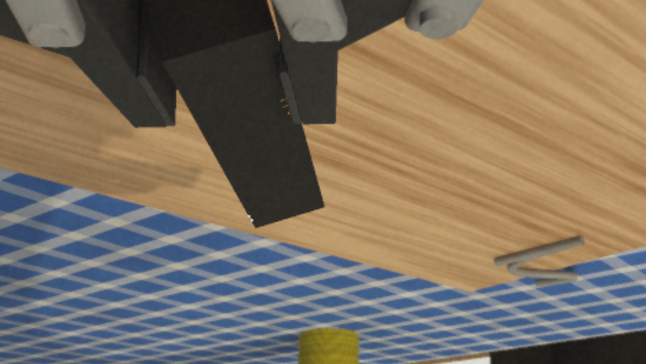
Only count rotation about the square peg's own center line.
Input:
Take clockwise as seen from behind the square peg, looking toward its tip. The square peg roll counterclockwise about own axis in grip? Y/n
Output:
yes
